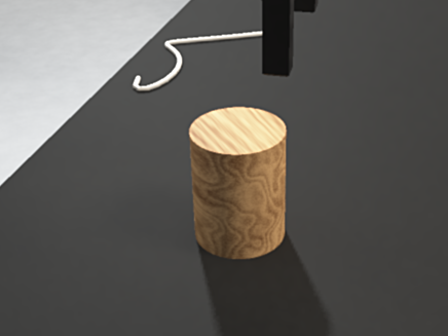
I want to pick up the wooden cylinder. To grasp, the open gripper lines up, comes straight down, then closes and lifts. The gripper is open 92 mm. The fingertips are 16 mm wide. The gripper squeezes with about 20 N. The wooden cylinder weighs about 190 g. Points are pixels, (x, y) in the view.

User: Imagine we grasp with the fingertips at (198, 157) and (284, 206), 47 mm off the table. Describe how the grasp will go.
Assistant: It's held firmly, and lifts cleanly.
